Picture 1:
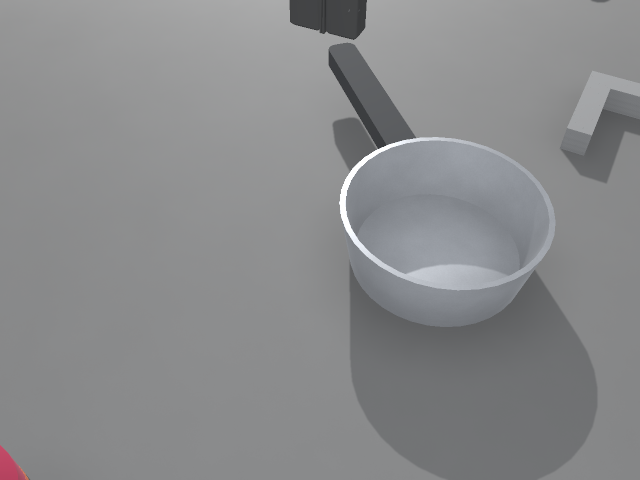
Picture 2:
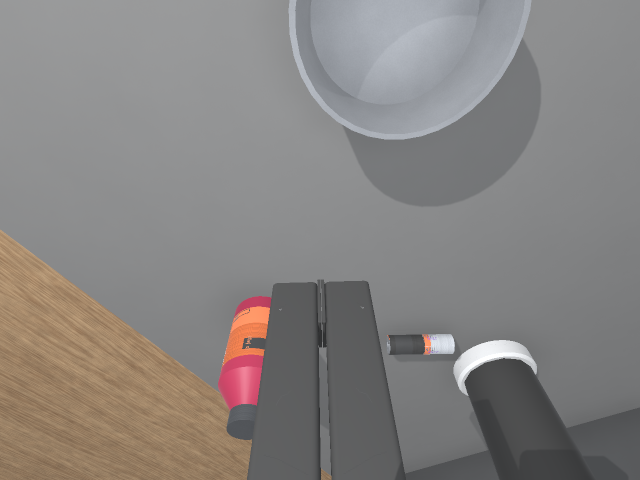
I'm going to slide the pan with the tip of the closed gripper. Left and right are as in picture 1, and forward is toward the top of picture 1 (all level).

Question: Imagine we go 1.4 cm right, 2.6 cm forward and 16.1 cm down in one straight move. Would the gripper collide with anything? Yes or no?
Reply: Yes
